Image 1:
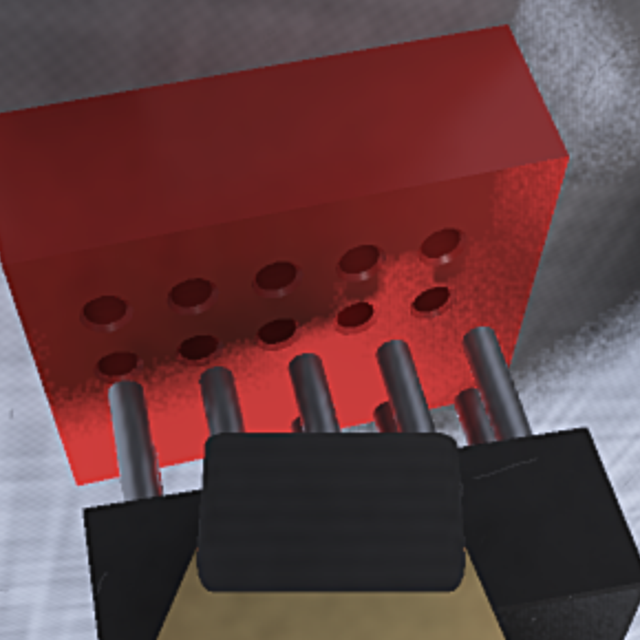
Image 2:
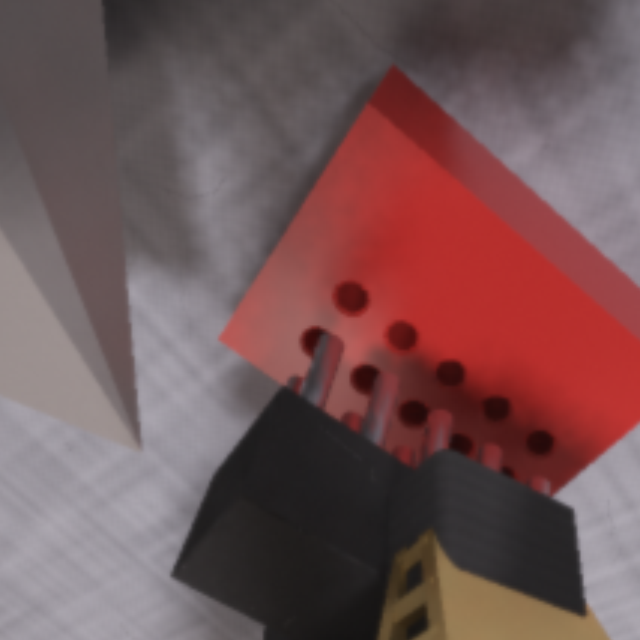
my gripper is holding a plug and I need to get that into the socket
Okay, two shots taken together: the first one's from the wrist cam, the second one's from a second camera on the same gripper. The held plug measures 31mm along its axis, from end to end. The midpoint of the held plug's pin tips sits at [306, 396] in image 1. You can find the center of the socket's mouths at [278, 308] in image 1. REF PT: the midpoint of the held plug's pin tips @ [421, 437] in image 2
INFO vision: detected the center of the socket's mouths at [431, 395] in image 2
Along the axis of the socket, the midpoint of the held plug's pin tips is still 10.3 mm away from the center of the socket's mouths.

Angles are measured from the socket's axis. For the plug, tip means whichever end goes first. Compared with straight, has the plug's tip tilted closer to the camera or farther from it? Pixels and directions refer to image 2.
Closer to the camera.
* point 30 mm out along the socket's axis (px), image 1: [365, 582]
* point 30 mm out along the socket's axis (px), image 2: [397, 537]
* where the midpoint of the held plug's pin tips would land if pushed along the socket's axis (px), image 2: [431, 395]
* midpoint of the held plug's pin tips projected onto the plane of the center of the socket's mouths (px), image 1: [278, 308]

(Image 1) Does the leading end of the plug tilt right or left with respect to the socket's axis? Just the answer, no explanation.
right
